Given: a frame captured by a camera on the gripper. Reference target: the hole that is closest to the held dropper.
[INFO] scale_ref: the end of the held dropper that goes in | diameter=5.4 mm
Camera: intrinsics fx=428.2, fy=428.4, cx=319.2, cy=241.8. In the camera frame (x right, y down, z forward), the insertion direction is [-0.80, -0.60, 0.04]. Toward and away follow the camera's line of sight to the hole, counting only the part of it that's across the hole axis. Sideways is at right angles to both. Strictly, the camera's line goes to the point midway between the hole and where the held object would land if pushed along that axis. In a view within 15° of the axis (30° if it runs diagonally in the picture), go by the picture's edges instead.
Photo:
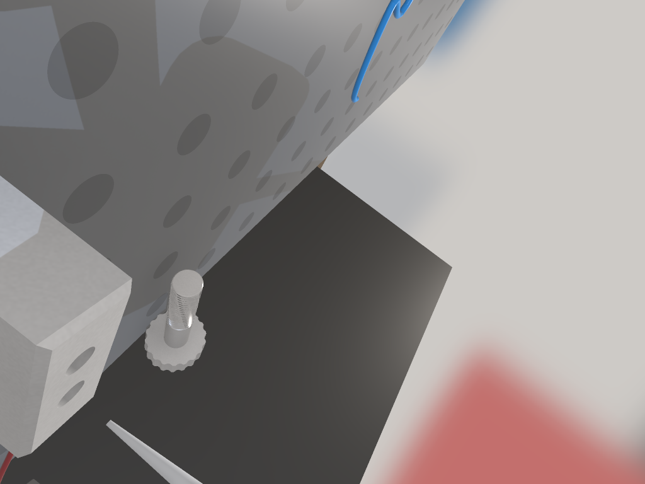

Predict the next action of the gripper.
It's lined up and straight, so slide it straight in.
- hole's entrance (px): x=71, y=393
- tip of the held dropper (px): x=108, y=422
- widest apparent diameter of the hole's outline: 38 px
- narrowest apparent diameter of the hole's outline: 8 px
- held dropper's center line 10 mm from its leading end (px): x=150, y=456
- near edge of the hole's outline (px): x=68, y=391
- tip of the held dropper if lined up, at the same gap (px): x=107, y=423
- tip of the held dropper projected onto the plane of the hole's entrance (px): x=72, y=393
